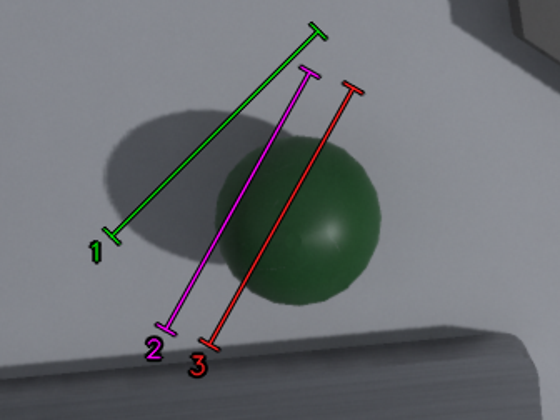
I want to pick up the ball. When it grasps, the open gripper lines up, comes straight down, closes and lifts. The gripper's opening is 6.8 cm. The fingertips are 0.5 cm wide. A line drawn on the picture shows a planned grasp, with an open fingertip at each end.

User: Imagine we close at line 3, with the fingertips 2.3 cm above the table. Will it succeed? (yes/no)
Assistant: yes
